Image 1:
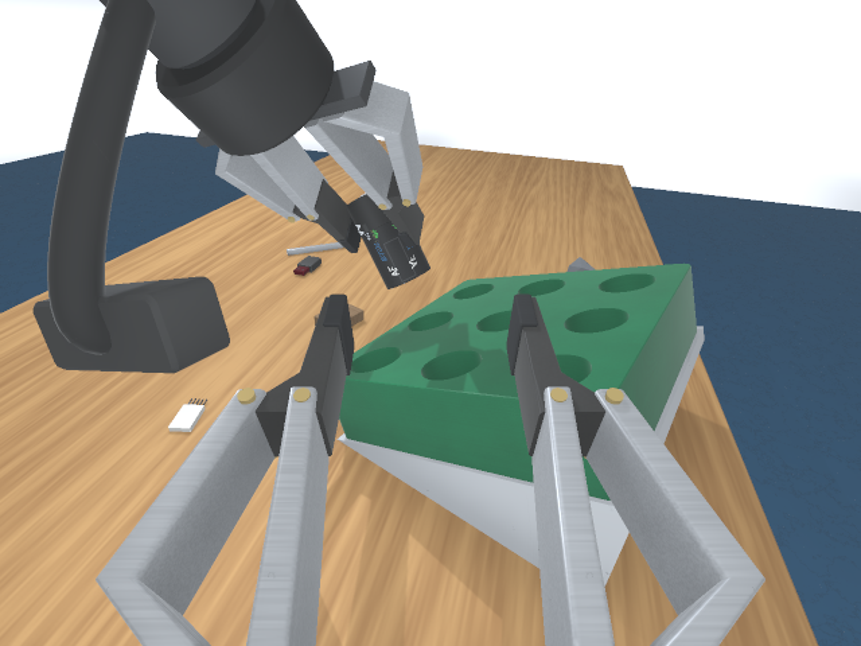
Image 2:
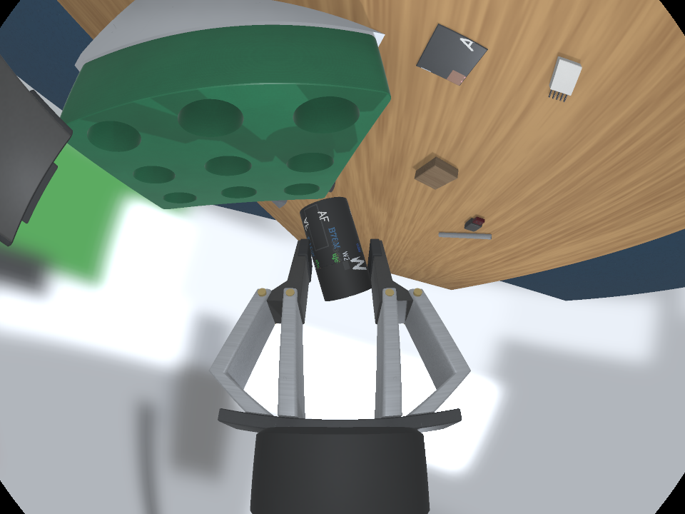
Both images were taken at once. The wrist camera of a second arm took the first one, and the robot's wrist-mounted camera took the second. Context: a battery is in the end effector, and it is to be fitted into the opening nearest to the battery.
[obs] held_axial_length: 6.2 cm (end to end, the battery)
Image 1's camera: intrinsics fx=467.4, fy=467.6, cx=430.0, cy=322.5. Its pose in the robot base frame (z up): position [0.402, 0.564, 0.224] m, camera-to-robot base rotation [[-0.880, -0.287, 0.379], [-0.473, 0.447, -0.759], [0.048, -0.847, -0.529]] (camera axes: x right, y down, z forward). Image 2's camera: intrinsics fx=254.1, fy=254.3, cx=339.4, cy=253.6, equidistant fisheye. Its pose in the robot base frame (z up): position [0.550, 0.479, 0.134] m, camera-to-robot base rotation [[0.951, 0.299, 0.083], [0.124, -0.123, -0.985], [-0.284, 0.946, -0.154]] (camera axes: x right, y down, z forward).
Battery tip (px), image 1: (409, 278)
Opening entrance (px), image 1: (430, 321)
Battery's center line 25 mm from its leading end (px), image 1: (392, 245)
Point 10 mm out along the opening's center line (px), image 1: (426, 307)
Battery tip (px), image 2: (323, 205)
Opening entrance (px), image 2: (310, 163)
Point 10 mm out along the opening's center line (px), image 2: (311, 176)
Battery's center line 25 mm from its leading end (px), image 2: (333, 241)
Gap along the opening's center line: 32.3 mm
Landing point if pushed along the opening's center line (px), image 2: (320, 162)
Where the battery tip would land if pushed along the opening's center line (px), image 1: (421, 322)
